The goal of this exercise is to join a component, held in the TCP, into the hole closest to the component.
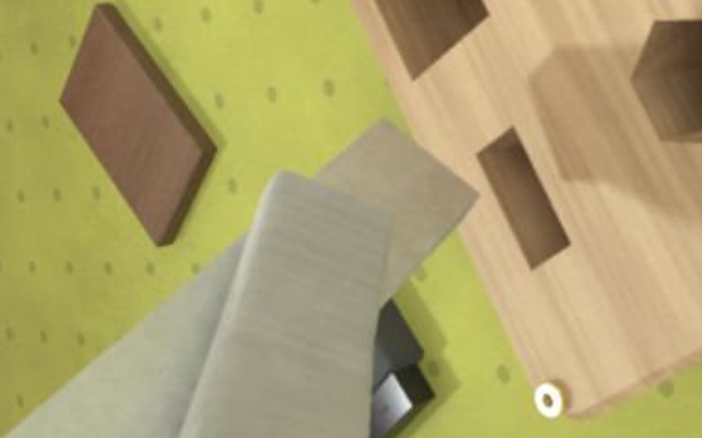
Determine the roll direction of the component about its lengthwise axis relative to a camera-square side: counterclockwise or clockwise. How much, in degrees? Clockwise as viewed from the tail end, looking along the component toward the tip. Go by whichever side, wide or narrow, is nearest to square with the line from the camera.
counterclockwise, 9 degrees

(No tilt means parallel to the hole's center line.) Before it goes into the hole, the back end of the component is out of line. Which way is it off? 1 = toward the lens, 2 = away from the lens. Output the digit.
1

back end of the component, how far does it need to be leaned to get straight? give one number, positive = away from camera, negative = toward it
+5°

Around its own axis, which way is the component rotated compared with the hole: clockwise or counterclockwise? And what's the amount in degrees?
counterclockwise, 12 degrees

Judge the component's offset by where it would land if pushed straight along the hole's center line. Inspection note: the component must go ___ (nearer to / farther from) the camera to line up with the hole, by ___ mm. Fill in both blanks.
Nearer to, 2.3 mm

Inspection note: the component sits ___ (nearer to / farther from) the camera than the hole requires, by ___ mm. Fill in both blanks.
Farther from, 2.3 mm

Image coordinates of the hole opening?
(522, 198)

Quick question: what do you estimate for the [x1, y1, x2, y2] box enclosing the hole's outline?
[475, 125, 571, 271]

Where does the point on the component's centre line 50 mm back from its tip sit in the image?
(168, 412)

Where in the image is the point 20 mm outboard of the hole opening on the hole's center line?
(421, 227)

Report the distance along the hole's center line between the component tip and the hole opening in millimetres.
15.3 mm

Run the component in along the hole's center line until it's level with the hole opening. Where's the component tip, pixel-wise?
(499, 151)

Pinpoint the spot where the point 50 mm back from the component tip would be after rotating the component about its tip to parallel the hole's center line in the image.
(69, 251)
